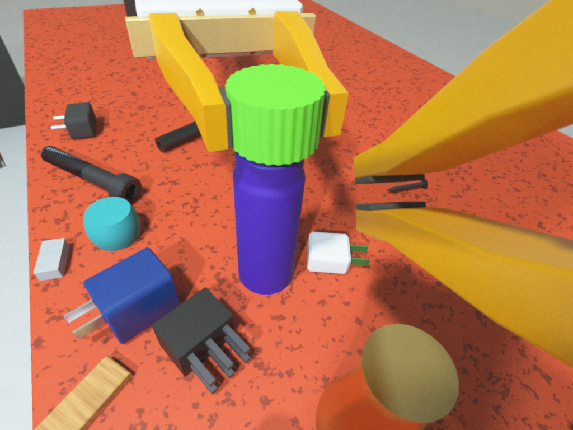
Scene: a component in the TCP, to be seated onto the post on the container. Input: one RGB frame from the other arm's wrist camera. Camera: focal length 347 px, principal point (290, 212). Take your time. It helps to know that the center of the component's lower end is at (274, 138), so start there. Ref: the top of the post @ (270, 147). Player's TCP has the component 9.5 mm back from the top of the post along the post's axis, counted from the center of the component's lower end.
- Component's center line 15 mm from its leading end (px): (275, 110)
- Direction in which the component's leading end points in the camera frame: [-0.05, 0.71, 0.71]
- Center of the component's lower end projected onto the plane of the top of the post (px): (274, 154)
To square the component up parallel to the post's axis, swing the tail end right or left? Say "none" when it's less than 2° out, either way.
none
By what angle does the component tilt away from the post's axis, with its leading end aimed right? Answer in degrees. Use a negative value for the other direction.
1.4
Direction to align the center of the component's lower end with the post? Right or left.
Left
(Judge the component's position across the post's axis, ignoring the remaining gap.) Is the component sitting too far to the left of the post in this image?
No
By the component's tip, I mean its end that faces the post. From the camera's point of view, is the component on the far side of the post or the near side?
The near side
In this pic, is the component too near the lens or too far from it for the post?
Too near
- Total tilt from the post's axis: 1.5°
